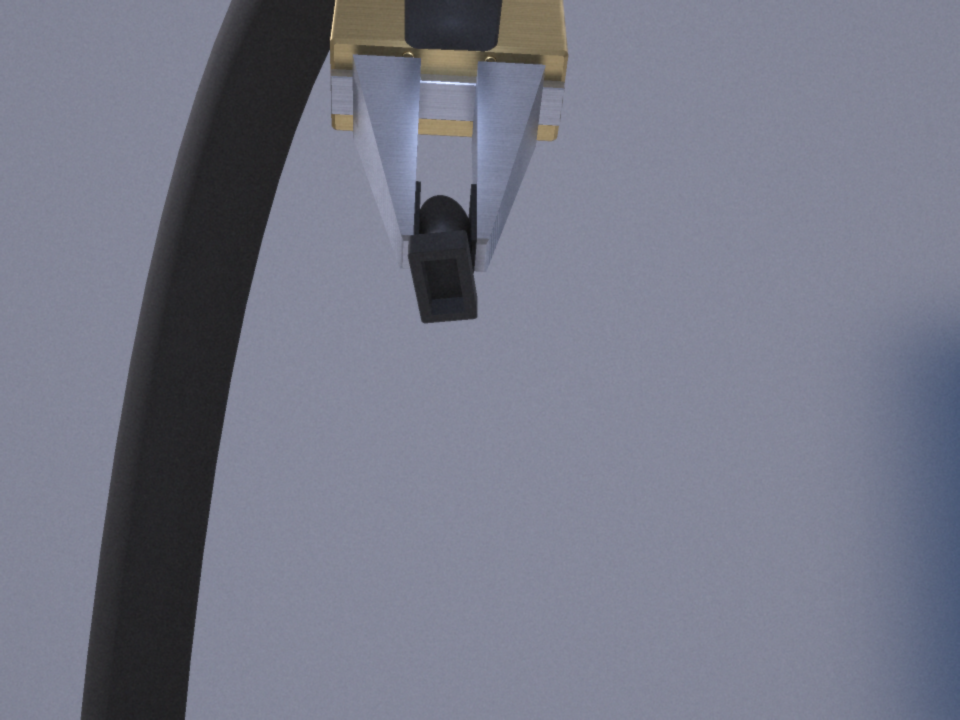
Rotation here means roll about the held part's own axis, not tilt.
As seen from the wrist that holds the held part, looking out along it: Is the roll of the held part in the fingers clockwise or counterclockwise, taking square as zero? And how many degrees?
clockwise, 11 degrees
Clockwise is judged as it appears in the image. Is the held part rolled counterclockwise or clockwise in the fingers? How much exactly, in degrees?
counterclockwise, 11 degrees
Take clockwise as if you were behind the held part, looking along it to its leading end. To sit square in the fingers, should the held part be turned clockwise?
no
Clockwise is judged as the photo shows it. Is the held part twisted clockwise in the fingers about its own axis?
no
